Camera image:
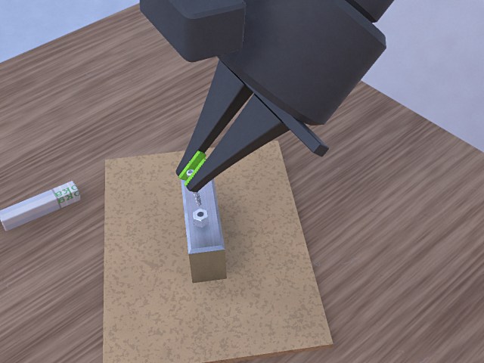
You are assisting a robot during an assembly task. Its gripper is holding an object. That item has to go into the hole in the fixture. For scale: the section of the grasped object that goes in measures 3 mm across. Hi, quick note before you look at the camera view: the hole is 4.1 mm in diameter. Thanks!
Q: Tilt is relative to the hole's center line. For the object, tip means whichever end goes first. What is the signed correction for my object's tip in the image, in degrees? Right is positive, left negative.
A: -7°

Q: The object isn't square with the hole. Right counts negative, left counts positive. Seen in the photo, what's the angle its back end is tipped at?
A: 7°

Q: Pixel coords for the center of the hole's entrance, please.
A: (200, 214)

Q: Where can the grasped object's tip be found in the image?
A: (199, 204)

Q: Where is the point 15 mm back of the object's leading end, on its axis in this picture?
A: (194, 187)

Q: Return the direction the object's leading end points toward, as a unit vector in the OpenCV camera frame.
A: [0.13, 0.69, 0.72]

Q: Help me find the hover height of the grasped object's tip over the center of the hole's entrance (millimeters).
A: 8.5

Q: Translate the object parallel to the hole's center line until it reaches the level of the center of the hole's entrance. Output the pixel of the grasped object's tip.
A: (200, 214)

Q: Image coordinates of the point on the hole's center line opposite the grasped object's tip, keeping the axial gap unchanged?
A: (199, 204)

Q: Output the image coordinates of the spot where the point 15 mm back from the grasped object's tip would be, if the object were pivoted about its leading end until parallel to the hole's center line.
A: (197, 186)
